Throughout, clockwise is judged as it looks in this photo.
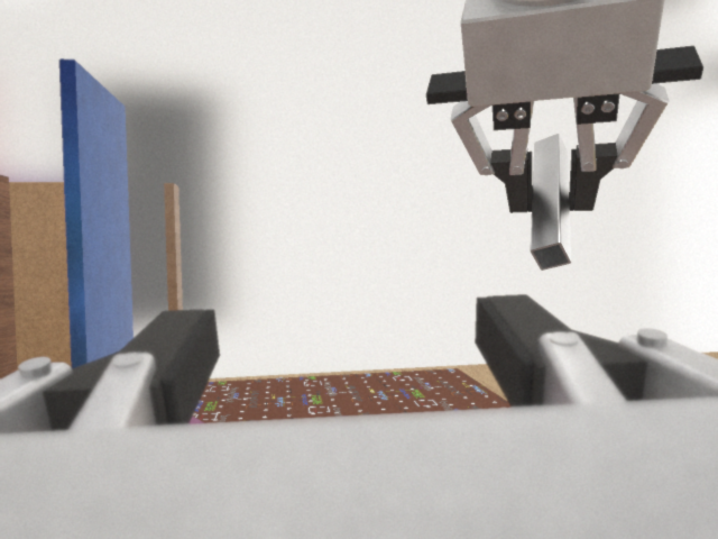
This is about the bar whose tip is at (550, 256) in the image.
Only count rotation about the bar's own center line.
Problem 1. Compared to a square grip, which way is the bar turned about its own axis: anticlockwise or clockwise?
anticlockwise
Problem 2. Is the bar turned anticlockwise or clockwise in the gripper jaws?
anticlockwise
